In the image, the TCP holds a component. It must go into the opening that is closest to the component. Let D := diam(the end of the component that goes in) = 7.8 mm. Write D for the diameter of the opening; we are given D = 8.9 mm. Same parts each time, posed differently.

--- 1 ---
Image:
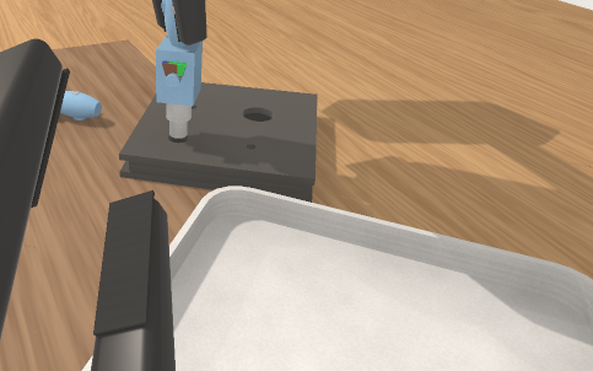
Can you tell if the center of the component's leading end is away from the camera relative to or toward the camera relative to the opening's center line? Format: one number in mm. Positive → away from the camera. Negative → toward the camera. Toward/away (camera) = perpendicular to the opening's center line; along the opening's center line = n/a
0
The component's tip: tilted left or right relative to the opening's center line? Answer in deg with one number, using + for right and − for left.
0
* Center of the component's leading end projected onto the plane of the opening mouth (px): [178, 137]
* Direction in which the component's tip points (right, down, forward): [-0.02, 0.86, 0.51]

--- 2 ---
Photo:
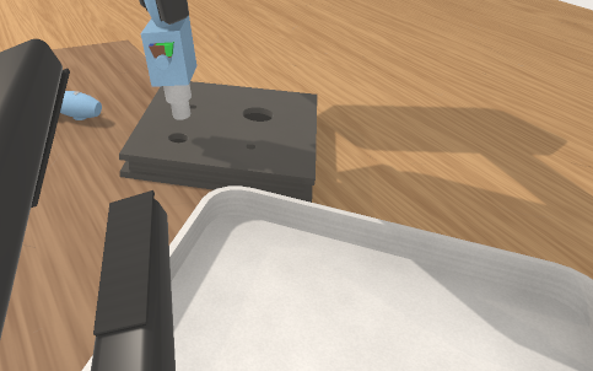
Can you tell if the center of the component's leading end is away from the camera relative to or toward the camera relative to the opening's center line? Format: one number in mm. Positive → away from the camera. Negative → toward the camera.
-1
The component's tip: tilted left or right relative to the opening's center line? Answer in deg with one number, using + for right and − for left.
10
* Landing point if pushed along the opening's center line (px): [181, 138]
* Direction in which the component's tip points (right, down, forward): [0.16, 0.83, 0.53]
